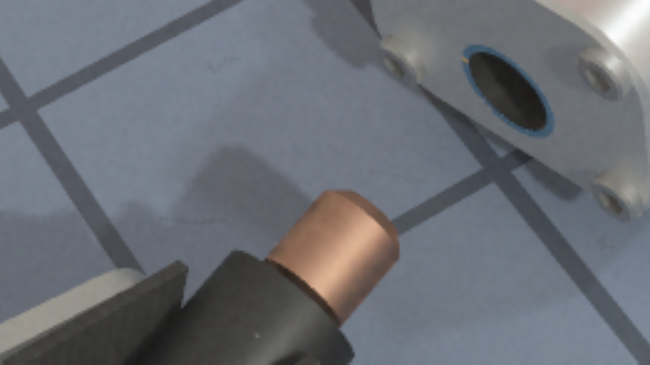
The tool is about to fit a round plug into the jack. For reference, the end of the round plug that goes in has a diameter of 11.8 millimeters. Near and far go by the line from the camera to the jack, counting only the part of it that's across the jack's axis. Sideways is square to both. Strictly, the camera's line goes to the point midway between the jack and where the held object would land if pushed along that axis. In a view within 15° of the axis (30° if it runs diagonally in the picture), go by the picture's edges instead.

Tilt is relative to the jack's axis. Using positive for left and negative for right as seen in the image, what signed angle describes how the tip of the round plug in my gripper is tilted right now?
4°
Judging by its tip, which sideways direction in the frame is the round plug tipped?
Left
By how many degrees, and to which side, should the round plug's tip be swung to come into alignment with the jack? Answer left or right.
4 degrees, right
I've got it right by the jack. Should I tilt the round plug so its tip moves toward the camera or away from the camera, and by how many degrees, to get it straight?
Tip away from the camera, 7°
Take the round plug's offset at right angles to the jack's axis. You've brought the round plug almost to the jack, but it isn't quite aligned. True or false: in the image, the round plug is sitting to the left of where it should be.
True
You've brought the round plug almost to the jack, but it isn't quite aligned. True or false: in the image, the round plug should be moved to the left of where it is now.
False
